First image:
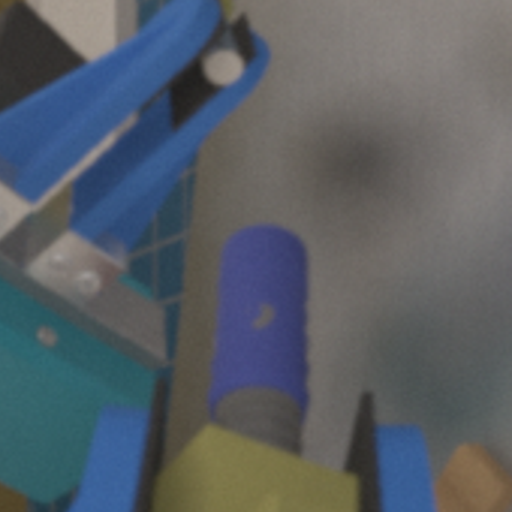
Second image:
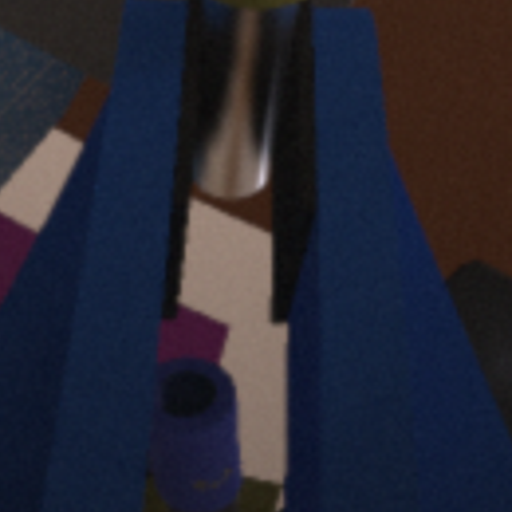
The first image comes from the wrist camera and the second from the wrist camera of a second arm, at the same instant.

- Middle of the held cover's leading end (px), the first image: (264, 256)
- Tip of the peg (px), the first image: (224, 67)
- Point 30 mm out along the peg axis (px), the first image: (244, 143)
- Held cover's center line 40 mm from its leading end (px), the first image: (255, 473)
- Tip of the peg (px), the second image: (230, 166)
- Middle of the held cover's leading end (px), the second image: (186, 393)
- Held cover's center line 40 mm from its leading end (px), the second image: (202, 505)
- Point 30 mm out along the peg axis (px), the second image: (213, 293)
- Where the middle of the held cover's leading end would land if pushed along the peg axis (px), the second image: (209, 190)
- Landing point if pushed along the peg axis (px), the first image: (220, 82)

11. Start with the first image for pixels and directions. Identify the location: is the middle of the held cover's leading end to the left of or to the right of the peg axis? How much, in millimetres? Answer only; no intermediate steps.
Left, 1 mm

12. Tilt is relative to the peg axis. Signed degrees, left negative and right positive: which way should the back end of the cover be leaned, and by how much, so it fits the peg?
+10°

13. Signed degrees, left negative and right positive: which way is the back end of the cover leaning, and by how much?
-10°

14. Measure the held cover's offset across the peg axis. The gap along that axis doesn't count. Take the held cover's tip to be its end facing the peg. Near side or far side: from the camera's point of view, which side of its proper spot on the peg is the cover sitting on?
Far side

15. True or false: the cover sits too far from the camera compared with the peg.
True
